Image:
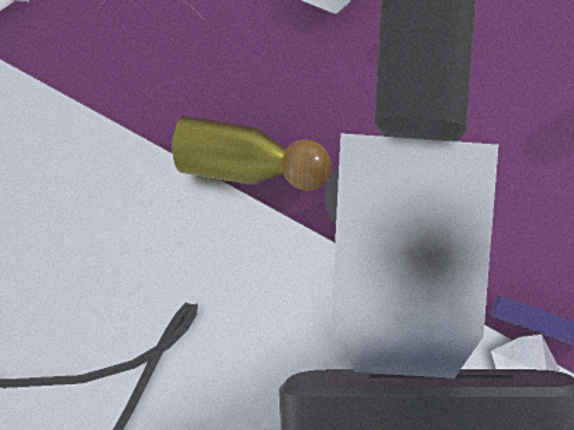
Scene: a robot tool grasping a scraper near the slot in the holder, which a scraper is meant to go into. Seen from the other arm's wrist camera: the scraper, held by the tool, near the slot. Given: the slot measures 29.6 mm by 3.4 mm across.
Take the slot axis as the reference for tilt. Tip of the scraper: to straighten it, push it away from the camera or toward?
Away
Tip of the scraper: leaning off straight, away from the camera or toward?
Toward
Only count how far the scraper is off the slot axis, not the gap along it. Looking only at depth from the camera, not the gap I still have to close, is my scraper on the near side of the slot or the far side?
It's on the near side.
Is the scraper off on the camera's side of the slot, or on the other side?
the camera's side
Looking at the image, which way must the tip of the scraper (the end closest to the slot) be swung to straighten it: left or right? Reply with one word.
right
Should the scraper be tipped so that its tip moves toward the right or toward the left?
Its tip should move toward the right.
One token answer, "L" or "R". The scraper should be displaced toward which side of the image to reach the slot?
R
